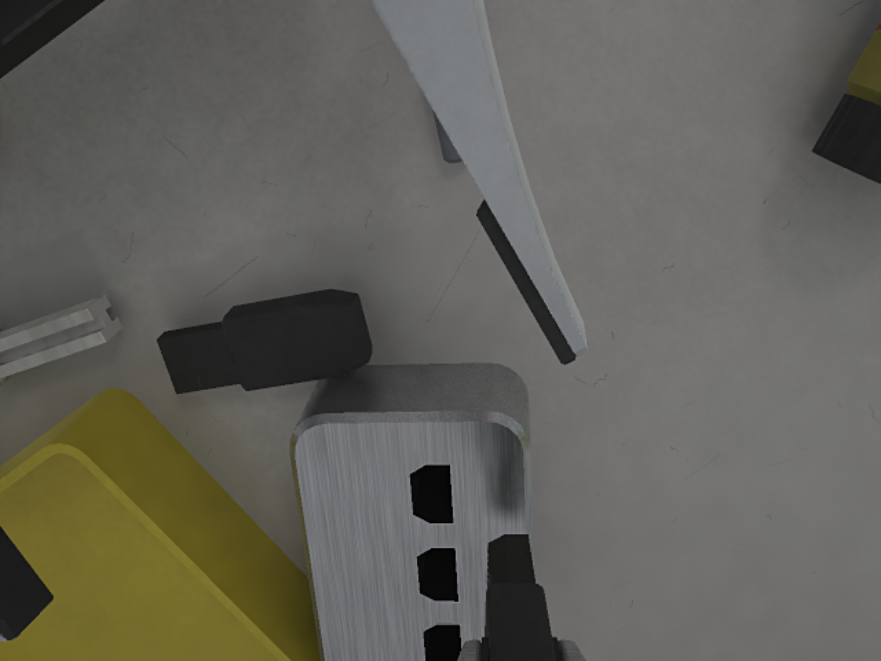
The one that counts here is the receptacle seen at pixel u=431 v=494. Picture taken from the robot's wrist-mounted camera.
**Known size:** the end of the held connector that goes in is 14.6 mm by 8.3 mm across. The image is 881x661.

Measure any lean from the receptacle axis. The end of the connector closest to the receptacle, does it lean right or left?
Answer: It leans left.
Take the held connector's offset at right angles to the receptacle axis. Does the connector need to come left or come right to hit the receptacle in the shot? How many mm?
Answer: Left, 17.4 mm
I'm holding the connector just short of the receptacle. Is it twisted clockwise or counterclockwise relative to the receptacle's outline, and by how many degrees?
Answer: Clockwise, 3.4 degrees.
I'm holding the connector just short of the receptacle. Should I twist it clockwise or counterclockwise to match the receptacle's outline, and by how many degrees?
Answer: Counterclockwise, 3.4 degrees.
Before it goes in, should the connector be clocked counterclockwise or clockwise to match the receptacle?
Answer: counterclockwise
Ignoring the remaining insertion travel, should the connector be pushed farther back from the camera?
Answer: No.
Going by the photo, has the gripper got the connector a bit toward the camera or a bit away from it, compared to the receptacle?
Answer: A bit away from the camera, 6.3 mm.
